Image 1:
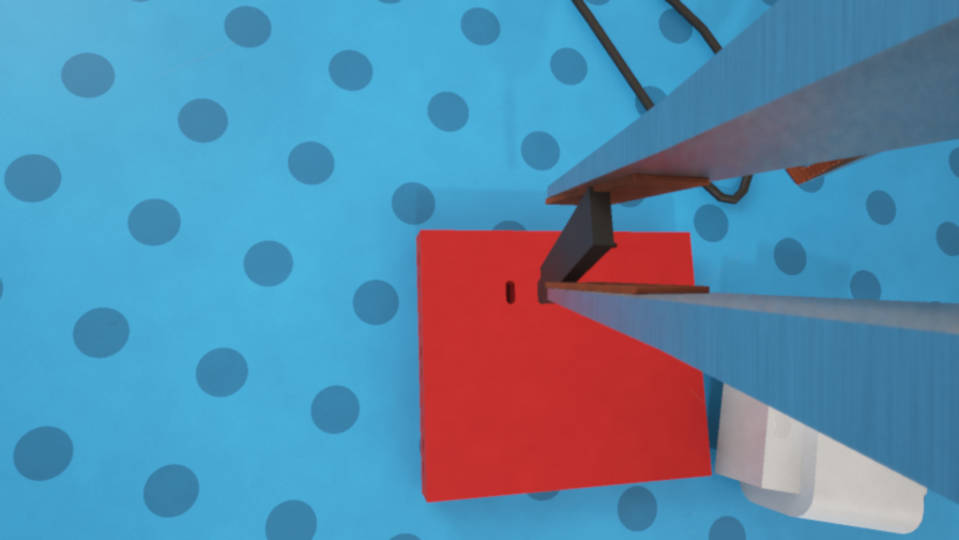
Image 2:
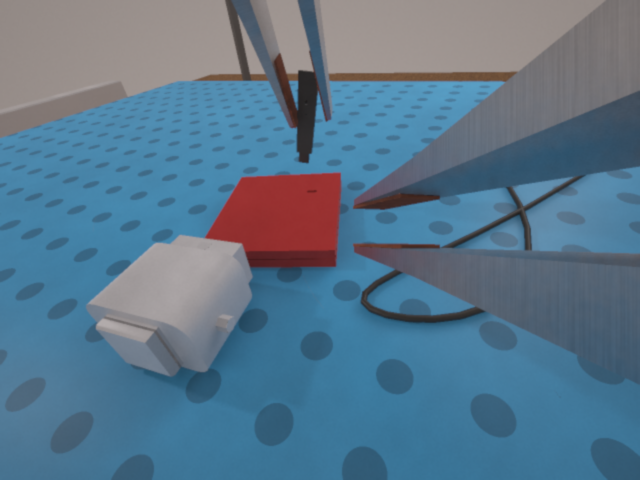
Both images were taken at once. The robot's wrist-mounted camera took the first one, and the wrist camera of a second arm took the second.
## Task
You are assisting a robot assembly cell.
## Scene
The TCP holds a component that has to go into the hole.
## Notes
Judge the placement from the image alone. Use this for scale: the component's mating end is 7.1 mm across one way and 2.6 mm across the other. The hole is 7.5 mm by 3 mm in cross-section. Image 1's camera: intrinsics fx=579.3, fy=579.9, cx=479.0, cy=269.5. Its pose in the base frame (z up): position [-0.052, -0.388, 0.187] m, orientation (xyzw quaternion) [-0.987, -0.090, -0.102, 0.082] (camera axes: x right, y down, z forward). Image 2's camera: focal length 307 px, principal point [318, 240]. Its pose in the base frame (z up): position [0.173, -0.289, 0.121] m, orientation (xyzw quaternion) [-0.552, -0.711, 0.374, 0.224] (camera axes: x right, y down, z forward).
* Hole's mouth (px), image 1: [510, 292]
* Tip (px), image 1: [541, 292]
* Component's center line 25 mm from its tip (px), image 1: [564, 263]
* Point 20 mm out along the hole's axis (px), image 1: [529, 284]
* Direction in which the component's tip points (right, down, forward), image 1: [-0.11, 0.31, 0.95]
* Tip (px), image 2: [303, 162]
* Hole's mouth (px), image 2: [311, 191]
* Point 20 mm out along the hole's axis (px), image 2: [308, 165]
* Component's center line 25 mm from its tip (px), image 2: [306, 123]
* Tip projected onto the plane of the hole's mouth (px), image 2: [307, 193]
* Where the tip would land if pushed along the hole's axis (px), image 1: [518, 300]
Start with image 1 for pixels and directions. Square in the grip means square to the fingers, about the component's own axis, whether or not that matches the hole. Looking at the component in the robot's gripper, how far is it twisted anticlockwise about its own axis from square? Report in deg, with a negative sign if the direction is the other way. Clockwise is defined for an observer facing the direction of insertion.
-2
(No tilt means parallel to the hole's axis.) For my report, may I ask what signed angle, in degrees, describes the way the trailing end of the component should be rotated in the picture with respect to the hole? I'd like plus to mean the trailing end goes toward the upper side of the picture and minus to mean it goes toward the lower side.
-11°
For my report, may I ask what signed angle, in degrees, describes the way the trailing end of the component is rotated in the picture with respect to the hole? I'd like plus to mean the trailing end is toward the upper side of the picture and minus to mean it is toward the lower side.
+11°
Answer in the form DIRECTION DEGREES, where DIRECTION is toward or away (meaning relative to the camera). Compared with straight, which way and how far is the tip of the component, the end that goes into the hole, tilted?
away 2
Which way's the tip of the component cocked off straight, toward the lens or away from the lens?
Away
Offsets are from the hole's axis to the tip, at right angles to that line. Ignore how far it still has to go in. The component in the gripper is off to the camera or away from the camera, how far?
Away from the camera, 1.4 mm.
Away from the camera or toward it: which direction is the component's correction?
Toward the camera.
